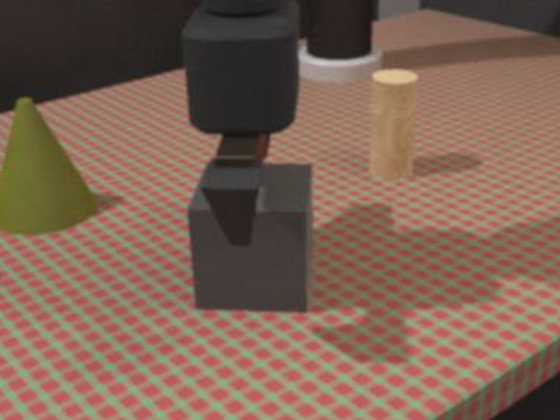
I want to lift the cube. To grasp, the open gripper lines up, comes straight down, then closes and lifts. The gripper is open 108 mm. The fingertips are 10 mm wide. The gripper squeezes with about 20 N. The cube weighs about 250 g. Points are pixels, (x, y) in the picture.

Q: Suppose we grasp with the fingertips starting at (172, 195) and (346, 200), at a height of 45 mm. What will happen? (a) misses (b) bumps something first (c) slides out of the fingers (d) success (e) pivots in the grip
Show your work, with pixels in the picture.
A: Way in: clear.
The fingers overlap it by 20 mm from their tips.
Width at the pads: 64 mm
Once gripped, the pads press on it head-on.
Weight: about 250 g
Center of mass: (255, 235), 26 mm horizontally from the middle of where it's gripped
The pads can hold that.
Answer: d
